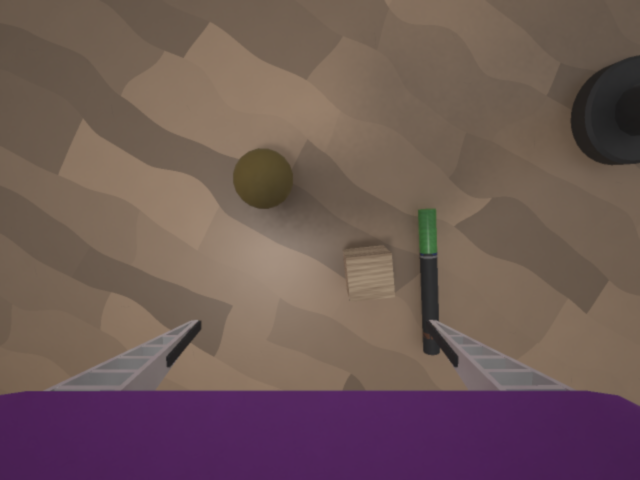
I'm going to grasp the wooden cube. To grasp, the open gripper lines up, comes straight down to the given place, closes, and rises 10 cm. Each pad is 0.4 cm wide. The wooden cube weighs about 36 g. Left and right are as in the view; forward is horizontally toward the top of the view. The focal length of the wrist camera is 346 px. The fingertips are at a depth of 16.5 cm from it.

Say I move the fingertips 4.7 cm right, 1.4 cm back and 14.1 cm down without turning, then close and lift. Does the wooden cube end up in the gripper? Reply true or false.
true

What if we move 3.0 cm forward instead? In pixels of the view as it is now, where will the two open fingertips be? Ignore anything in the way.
(198, 262) and (428, 263)

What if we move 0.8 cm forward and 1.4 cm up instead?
(189, 321) and (436, 321)

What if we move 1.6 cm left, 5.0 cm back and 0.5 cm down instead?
(179, 412) and (387, 412)

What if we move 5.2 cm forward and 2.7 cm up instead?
(170, 221) and (454, 221)

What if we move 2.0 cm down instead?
(214, 309) and (414, 309)

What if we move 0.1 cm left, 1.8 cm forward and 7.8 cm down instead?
(237, 255) and (391, 255)

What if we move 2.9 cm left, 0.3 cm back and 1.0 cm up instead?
(129, 338) and (367, 338)
